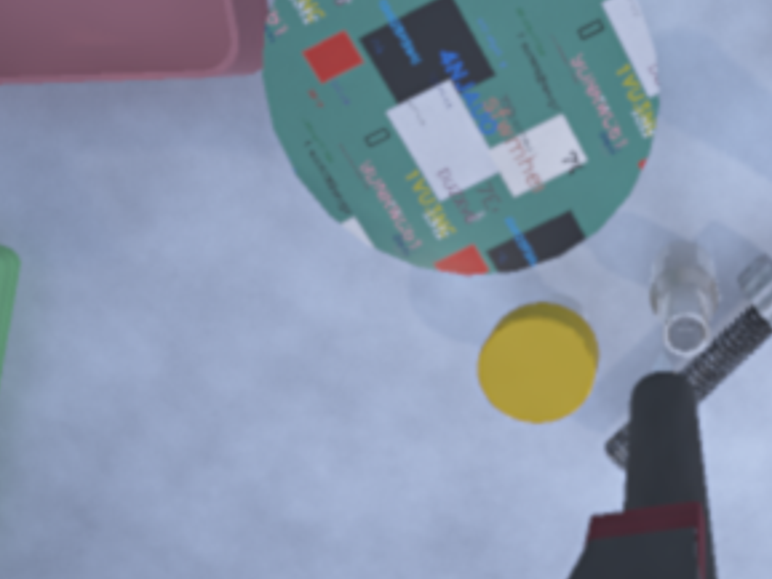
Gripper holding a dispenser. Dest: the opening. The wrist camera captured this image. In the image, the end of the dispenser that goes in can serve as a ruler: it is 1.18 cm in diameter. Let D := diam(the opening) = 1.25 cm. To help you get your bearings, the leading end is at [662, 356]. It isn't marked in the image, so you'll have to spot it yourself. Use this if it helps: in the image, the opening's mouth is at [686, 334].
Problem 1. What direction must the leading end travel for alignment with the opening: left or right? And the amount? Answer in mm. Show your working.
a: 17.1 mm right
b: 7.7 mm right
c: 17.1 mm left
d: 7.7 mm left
Leading end at [662, 356], opening at [686, 334]
Gap along the axis ≈ 11.7 mm
Pushed straight in, it lands at [662, 340]
Its miss has a component of 23.5 px left
Scale that way ≈ 3.07 px/mm
Offset = 23.5 / 3.07 = 7.7 mm
Answer: b

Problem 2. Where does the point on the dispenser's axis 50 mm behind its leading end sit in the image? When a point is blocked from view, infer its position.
[664, 456]

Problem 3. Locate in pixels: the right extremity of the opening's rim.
[705, 334]

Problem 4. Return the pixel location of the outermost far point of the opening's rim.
[686, 352]

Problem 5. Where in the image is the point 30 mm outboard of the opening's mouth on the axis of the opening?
[688, 378]

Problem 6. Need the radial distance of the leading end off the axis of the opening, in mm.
7.9 mm
